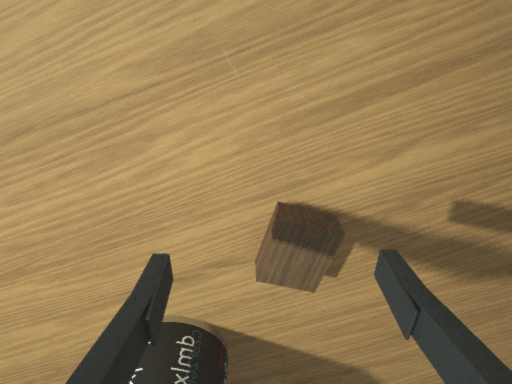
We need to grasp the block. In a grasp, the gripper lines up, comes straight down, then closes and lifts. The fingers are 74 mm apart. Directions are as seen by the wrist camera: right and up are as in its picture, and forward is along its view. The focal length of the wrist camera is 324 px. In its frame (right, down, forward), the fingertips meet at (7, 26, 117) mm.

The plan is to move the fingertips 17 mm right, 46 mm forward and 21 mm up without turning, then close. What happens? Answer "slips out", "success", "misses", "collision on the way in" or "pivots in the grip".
slips out

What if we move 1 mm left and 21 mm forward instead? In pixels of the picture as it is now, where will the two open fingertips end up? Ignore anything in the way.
(182, 255) and (356, 252)
